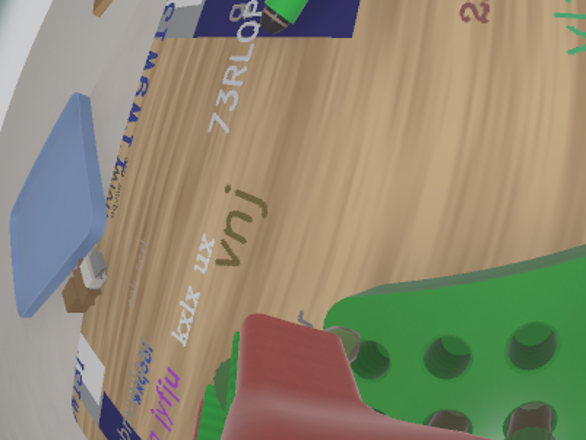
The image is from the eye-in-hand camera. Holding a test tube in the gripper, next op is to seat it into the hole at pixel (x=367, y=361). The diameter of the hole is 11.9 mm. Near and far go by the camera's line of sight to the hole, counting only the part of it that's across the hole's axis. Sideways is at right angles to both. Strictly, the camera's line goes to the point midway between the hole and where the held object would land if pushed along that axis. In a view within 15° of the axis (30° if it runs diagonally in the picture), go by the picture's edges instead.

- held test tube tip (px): [355, 336]
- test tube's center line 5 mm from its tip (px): [346, 341]
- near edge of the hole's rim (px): [384, 350]
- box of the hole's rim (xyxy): [347, 341, 388, 380]
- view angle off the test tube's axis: 28 degrees
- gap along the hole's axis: 4 mm
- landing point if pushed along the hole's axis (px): [361, 333]
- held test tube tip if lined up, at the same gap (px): [361, 365]
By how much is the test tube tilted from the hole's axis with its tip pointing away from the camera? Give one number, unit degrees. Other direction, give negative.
2
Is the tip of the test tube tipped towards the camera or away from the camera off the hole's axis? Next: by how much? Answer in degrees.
2 degrees away
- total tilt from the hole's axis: 2 degrees
